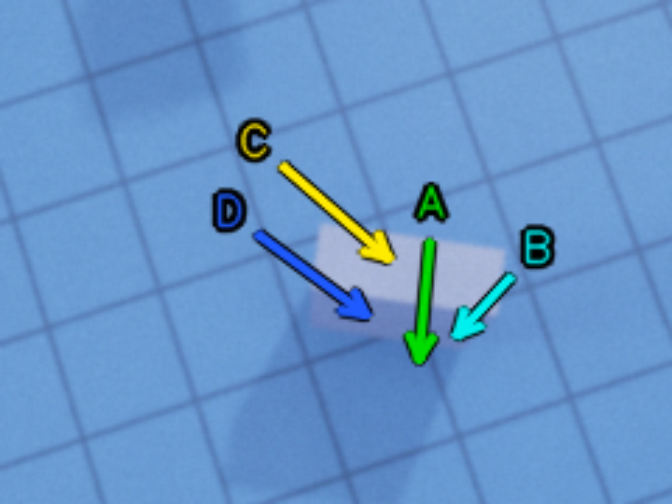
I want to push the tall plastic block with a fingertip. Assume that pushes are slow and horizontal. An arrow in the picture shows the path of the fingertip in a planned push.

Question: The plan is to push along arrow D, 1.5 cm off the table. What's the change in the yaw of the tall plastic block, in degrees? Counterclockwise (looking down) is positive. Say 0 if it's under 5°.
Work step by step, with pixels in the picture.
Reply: The push goes from (258, 235) to (366, 314).
In the picture, it goes mostly right.
The center of mass is at (398, 292). Projected to the push's height, it's at (392, 306).
The push's line passes below the center of mass.
Pushing right, below the center of mass, turns it counterclockwise.
Answer: 16
